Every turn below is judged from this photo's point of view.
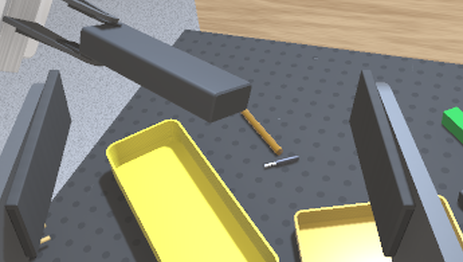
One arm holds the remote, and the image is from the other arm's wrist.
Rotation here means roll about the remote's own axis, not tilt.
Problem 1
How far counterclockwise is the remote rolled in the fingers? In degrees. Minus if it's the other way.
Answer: +16
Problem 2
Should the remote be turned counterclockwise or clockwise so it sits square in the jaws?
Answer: Clockwise
